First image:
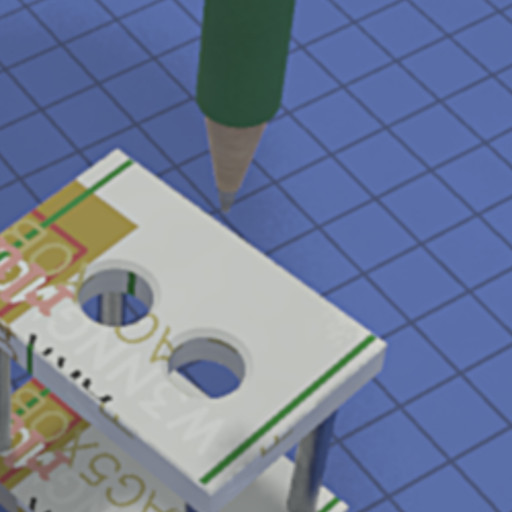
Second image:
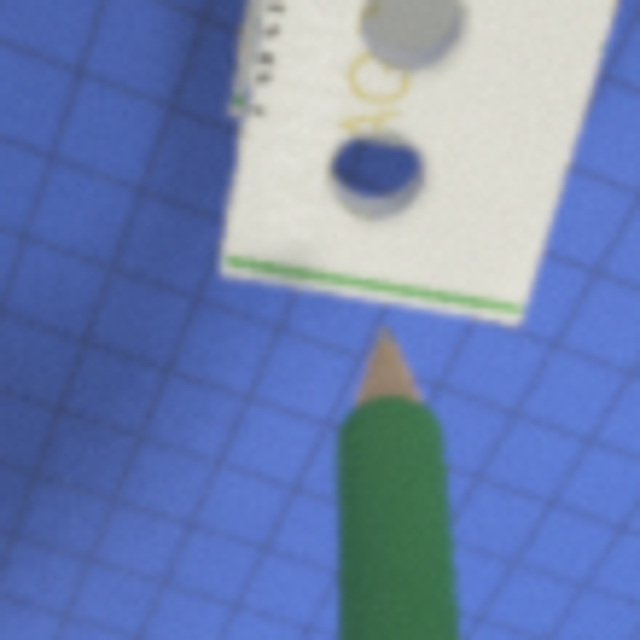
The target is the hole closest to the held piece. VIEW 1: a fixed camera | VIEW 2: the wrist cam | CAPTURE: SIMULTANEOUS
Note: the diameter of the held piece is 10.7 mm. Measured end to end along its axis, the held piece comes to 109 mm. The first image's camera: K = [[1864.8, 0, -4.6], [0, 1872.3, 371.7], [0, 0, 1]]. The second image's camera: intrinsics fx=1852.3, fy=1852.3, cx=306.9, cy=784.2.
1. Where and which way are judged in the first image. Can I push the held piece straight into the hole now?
Yes. It's lined up and straight, so push it straight in.
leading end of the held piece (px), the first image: (225, 209)
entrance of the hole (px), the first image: (207, 363)
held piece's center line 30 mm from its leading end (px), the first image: (245, 41)
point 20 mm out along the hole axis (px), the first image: (217, 275)
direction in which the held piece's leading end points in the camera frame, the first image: [0.02, 0.60, 0.80]
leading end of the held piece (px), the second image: (384, 329)
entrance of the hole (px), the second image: (376, 179)
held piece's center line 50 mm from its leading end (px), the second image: (399, 635)
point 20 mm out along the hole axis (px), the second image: (380, 265)
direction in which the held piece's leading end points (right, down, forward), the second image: [0.00, -0.71, 0.71]
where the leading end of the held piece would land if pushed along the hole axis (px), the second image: (376, 179)
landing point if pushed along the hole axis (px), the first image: (207, 363)
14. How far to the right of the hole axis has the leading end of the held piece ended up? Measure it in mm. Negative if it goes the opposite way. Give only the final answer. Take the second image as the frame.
0.0
